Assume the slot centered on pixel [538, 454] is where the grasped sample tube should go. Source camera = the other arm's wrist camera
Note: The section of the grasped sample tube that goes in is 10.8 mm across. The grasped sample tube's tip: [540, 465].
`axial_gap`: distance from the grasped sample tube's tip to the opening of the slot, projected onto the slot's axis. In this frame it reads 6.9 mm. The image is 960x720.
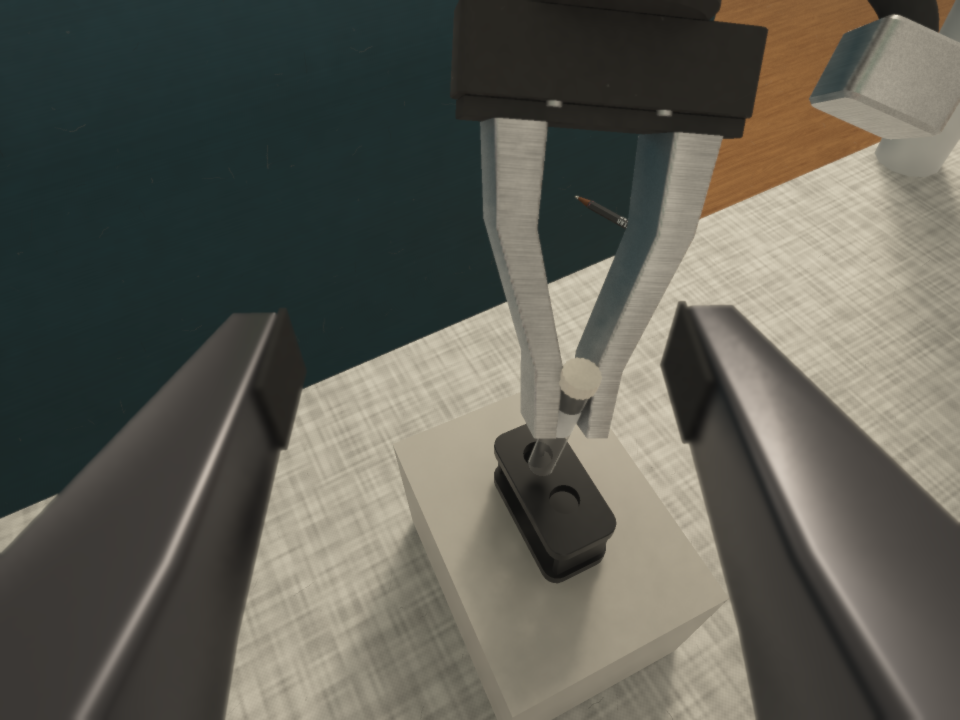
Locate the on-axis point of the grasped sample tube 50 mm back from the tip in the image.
[571, 397]
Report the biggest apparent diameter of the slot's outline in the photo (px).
30 px
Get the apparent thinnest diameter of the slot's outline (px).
26 px
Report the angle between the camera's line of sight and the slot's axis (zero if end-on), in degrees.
28.7°
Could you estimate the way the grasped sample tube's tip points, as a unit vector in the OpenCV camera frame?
[-0.14, 0.60, 0.78]
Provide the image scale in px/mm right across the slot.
2.4
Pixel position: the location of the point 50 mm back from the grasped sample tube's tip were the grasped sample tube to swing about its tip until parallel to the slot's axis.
[549, 398]
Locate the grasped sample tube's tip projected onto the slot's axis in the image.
[538, 446]
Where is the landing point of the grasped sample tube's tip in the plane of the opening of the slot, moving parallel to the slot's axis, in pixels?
[539, 473]
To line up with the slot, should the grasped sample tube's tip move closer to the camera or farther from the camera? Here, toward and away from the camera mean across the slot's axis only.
farther
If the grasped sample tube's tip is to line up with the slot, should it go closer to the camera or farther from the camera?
farther
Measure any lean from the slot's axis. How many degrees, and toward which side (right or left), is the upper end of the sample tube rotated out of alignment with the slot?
8.5° to the right
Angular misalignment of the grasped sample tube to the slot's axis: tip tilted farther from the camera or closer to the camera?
closer
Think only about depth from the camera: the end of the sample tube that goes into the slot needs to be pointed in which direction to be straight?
Away from the camera
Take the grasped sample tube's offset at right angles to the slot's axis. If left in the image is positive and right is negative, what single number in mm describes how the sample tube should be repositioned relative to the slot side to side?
+2 mm
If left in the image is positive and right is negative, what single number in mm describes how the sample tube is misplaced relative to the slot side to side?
-2 mm
